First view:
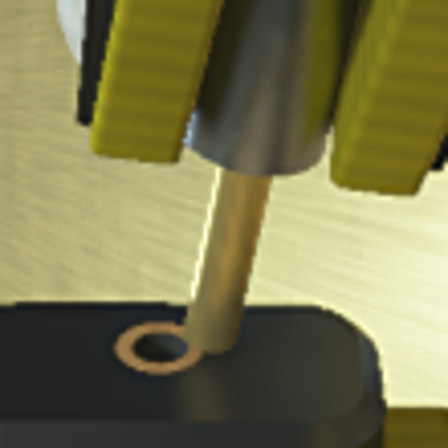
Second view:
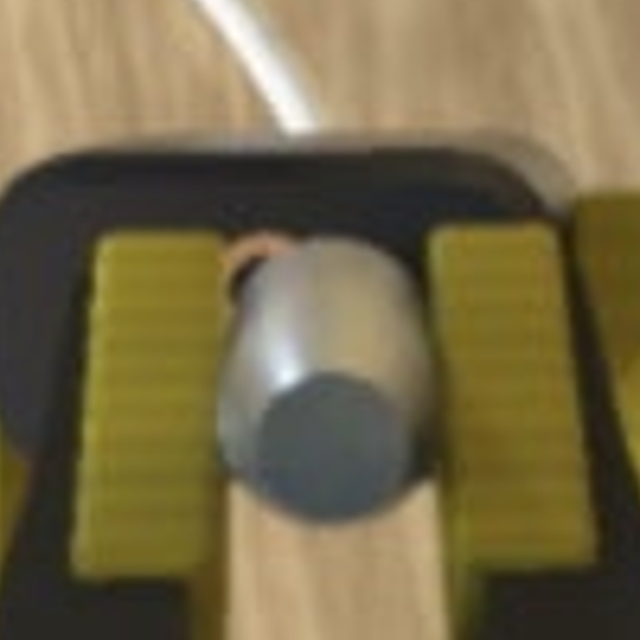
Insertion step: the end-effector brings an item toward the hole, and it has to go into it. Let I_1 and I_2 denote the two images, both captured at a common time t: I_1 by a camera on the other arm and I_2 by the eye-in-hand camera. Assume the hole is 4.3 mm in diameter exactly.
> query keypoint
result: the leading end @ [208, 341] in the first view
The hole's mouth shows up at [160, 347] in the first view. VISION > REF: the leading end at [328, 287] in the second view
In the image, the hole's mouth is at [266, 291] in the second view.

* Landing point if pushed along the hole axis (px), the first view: [208, 345]
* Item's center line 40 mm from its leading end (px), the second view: [331, 414]
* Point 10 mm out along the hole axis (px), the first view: [160, 232]
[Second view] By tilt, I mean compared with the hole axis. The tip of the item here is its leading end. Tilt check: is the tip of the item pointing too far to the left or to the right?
left
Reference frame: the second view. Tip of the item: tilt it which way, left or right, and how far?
9° to the right
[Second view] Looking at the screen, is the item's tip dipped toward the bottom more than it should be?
No
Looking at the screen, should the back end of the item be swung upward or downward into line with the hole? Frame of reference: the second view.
upward
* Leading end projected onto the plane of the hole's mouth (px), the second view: [329, 287]
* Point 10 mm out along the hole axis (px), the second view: [234, 310]
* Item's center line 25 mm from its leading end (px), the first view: [271, 48]
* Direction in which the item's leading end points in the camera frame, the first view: [-0.15, 0.77, 0.62]
